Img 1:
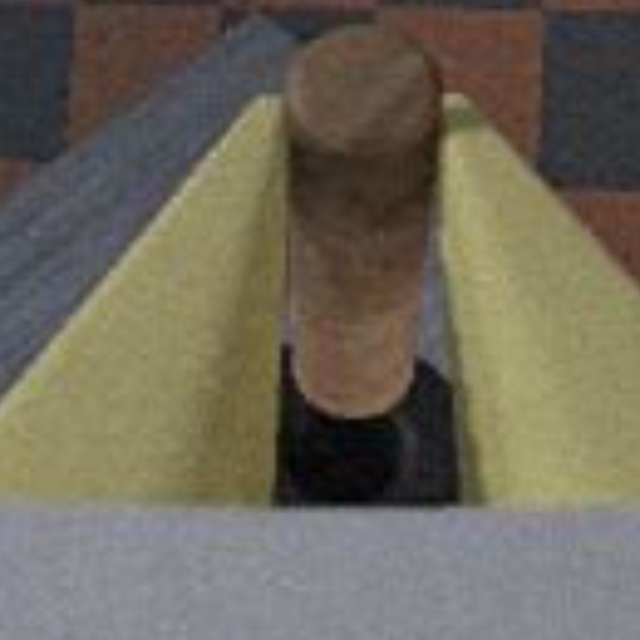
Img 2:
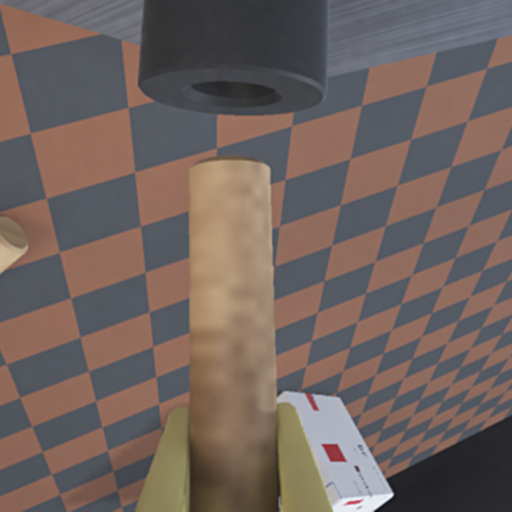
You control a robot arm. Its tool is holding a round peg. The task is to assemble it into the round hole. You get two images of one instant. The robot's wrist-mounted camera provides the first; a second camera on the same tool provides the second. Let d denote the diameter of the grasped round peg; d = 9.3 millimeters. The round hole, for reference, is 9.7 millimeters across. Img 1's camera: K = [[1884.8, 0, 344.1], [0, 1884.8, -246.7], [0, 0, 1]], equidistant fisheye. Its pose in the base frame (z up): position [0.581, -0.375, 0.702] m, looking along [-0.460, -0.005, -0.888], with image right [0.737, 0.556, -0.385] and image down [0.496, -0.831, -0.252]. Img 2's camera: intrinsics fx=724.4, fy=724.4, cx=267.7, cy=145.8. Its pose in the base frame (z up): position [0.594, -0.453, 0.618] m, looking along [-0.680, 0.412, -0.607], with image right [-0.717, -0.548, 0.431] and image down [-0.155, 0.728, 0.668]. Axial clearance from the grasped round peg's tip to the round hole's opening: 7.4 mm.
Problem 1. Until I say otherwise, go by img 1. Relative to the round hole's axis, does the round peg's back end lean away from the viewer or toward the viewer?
toward

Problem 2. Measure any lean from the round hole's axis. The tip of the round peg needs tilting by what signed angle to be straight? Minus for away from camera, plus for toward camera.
+5°

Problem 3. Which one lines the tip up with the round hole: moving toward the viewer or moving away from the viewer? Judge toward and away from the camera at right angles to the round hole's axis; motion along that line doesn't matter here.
toward

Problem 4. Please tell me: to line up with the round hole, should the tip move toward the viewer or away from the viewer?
toward

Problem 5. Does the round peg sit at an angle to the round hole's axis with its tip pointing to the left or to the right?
right

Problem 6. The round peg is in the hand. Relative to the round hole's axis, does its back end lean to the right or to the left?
left
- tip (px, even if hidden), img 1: (353, 366)
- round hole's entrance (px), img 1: (345, 445)
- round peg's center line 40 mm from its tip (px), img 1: (365, 88)
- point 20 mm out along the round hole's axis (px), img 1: (367, 320)
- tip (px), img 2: (229, 164)
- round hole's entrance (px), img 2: (232, 95)
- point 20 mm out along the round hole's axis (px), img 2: (223, 273)
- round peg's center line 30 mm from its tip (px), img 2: (233, 440)
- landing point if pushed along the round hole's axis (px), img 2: (232, 101)
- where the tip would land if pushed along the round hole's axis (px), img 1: (345, 410)

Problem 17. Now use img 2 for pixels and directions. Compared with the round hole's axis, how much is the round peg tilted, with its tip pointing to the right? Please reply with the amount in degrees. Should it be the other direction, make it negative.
-4
